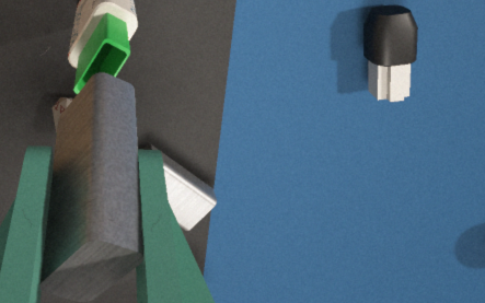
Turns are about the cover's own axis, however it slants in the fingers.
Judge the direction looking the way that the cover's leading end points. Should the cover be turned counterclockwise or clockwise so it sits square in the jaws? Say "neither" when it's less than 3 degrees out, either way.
Counterclockwise

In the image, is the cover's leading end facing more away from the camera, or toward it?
Away

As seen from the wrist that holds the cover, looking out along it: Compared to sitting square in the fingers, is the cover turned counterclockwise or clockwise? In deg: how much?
Clockwise, 28 degrees
